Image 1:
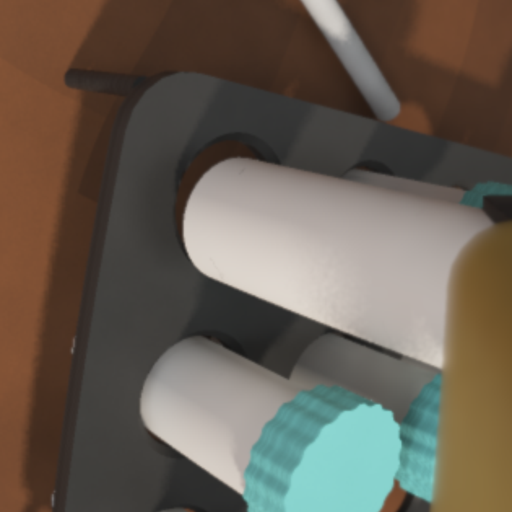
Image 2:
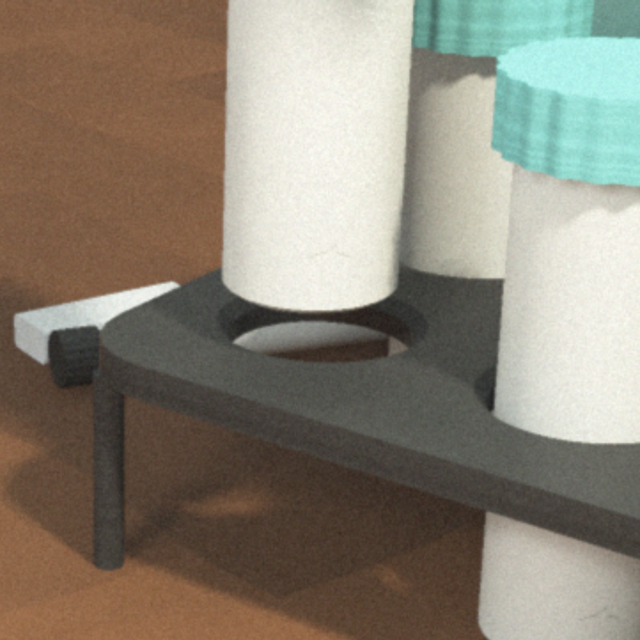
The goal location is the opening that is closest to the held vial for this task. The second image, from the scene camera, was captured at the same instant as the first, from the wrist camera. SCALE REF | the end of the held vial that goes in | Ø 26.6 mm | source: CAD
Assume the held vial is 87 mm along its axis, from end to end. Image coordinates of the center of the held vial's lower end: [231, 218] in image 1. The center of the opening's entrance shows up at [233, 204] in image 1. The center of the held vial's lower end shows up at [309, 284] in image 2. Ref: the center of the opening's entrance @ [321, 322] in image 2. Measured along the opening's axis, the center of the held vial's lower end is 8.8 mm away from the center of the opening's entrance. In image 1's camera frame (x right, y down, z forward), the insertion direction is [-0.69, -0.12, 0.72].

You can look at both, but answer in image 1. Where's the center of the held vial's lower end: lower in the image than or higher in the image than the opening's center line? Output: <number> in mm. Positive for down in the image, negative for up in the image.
+3

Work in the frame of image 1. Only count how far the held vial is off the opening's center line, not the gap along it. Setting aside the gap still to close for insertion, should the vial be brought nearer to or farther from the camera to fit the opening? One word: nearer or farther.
farther

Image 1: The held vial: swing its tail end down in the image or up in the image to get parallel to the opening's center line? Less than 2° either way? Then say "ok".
ok

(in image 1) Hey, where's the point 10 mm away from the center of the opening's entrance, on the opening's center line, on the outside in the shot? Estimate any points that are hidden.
[261, 213]

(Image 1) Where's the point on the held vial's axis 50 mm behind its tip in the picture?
[416, 275]

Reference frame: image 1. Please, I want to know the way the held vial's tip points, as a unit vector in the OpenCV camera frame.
[-0.69, -0.12, 0.72]

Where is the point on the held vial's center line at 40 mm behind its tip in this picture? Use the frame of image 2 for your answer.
[319, 25]

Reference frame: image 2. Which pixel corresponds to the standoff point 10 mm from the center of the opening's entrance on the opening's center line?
[324, 261]

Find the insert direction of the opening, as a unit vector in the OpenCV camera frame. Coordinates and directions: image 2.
[0.00, 0.91, 0.41]

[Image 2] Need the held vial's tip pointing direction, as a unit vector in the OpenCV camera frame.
[0.00, 0.91, 0.41]

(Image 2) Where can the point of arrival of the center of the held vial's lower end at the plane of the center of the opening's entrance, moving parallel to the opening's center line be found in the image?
[307, 338]

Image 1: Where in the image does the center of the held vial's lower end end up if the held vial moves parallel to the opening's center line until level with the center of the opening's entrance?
[207, 210]
